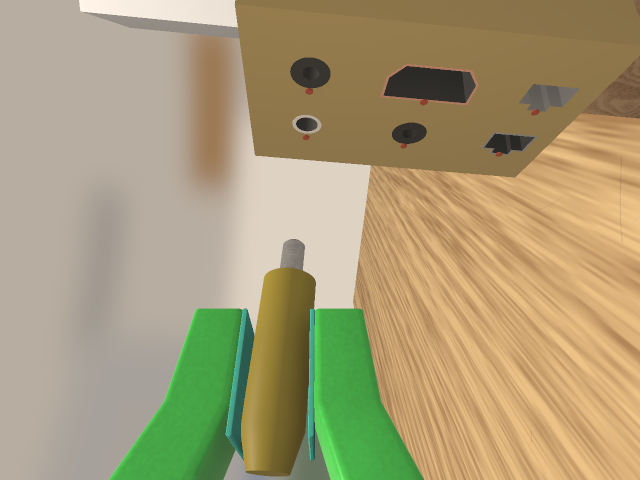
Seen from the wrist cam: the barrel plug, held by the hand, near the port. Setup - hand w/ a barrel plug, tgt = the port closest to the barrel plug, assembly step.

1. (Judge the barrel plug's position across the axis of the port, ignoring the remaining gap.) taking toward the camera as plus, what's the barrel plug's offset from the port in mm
+2 mm
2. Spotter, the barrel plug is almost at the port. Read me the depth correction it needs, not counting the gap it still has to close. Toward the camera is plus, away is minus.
-2 mm
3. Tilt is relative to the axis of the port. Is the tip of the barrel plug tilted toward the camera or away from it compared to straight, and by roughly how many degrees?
Away from the camera, 14°
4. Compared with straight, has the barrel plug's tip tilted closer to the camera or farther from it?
Farther from the camera.
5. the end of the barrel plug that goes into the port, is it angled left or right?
right
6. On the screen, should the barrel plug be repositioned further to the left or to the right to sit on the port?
It should be repositioned further to the right.
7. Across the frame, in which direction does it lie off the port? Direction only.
left
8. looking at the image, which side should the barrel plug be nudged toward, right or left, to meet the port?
right
